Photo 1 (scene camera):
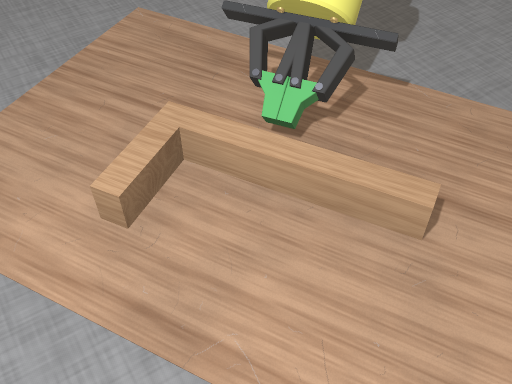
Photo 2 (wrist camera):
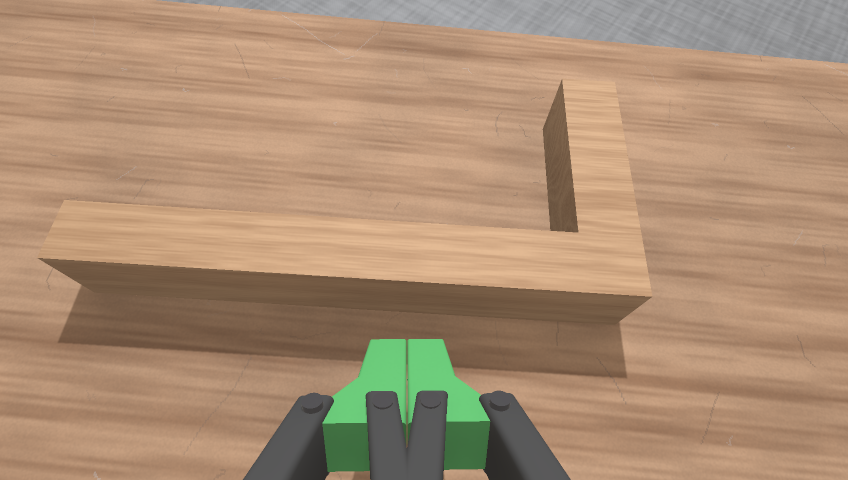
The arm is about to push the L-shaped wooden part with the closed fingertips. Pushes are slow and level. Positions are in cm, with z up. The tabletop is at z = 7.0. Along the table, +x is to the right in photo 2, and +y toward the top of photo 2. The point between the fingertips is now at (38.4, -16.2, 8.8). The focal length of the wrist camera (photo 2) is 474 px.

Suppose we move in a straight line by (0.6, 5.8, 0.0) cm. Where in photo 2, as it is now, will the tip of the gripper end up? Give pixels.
(427, 181)

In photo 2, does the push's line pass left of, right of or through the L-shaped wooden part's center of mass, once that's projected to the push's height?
Through it

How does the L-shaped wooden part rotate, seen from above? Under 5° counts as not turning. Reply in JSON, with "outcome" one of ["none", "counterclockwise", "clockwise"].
{"outcome": "none"}

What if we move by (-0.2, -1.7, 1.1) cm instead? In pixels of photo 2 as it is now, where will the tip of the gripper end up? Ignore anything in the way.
(396, 425)
